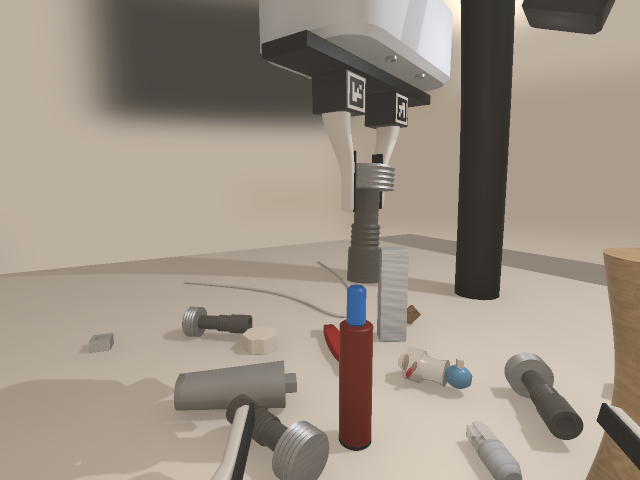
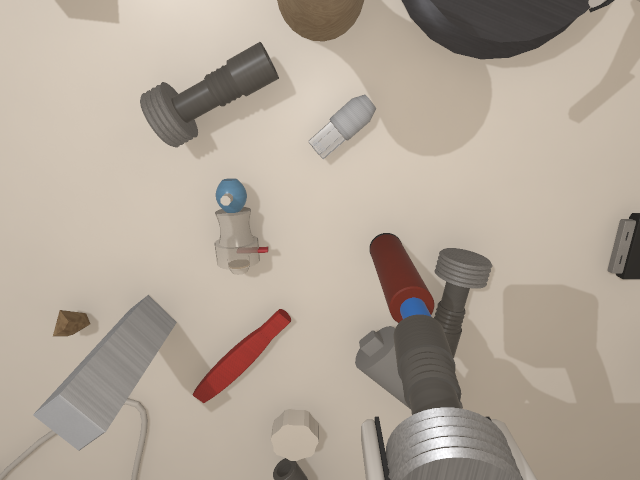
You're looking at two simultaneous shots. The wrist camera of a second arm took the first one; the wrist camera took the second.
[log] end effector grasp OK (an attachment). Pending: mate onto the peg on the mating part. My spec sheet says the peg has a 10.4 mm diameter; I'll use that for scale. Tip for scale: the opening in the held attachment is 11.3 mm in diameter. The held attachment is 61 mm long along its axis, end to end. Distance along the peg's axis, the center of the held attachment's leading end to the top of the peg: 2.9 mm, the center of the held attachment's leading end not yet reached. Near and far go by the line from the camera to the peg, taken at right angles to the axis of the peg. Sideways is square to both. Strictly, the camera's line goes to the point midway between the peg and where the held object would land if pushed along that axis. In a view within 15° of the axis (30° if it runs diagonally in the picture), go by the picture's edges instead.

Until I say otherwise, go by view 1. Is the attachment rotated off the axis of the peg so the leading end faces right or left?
Left

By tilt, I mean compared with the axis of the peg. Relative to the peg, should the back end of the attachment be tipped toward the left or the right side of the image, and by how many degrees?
Toward the left side, 2 degrees

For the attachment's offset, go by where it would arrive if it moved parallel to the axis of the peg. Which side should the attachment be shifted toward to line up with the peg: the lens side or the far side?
the lens side

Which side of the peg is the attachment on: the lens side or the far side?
the far side

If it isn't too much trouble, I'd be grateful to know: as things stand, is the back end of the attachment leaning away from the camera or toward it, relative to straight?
Away

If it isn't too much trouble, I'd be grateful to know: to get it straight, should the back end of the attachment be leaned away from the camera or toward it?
Toward
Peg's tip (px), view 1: (356, 286)
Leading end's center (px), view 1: (363, 280)
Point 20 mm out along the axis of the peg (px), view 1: (356, 249)
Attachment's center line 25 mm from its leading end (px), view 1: (365, 234)
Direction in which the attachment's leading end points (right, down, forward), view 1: [-0.04, 1.00, 0.06]
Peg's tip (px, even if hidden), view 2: (425, 336)
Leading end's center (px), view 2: (418, 335)
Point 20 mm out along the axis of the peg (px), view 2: (441, 372)
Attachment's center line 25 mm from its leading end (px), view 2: (430, 384)
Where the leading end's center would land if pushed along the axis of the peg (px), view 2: (416, 331)
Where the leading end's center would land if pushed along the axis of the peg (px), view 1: (362, 285)

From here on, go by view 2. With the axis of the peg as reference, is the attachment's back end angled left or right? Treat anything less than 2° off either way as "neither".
Left

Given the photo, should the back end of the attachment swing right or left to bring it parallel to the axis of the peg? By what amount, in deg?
6° right
